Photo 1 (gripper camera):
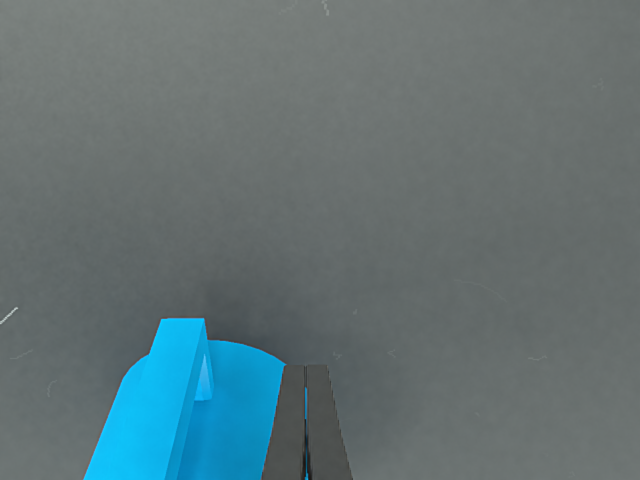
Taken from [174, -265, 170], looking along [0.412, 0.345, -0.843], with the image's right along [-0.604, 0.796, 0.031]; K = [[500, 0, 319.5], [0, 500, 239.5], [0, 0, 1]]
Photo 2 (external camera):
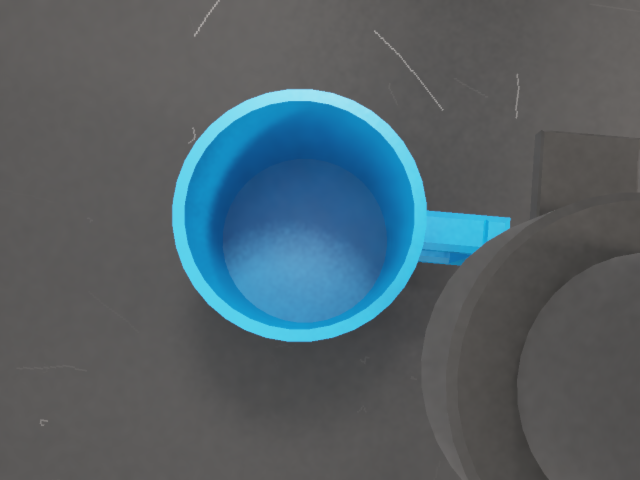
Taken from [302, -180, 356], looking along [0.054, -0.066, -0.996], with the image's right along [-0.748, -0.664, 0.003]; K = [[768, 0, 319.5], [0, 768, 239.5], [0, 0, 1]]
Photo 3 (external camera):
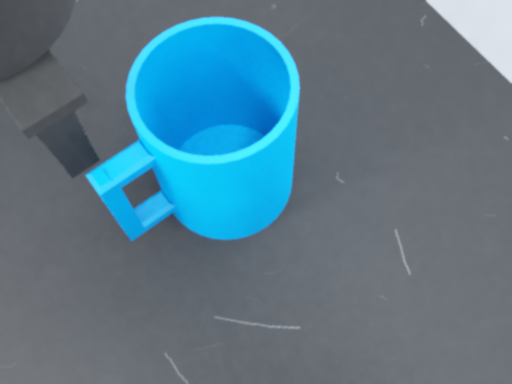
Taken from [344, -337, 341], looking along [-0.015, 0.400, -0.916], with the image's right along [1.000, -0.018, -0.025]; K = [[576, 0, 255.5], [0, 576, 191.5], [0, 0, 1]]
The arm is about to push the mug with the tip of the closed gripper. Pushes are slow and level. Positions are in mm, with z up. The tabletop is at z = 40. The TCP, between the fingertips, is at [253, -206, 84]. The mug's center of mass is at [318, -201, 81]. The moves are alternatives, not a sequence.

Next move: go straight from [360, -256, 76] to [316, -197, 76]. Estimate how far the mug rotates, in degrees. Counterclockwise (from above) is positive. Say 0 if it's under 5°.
0

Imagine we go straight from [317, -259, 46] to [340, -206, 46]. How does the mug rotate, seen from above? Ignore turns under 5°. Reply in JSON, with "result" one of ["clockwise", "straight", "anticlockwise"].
{"result": "anticlockwise"}

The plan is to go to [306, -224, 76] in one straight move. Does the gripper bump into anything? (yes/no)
yes

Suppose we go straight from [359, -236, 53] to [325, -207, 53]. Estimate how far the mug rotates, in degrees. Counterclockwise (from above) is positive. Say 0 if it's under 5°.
0
